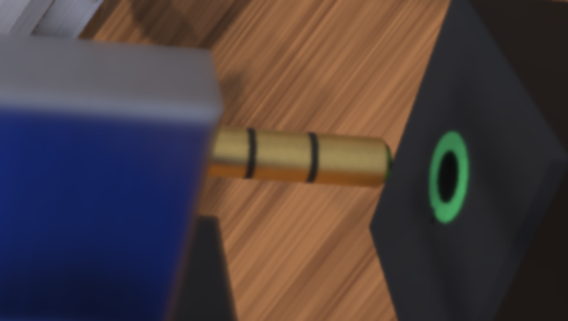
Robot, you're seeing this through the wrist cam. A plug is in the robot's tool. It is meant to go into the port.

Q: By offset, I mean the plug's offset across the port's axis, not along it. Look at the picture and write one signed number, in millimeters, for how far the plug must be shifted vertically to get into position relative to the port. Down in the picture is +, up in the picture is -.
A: +1 mm
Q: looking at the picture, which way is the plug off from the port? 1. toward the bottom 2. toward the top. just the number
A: 2
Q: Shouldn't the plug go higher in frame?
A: No
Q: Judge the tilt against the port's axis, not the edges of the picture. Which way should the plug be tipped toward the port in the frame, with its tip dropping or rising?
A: dropping
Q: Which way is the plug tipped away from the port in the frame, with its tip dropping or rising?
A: rising
